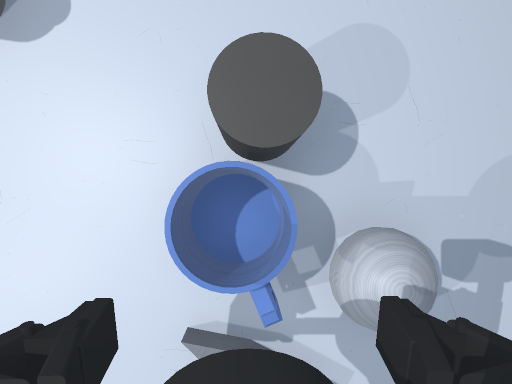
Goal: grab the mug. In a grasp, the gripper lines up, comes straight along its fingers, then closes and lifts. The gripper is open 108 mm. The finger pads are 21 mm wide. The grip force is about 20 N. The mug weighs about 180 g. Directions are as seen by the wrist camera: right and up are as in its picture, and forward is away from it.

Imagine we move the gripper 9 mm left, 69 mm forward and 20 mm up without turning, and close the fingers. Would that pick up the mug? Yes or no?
Yes

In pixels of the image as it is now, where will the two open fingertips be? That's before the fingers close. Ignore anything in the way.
(146, 248) and (324, 247)
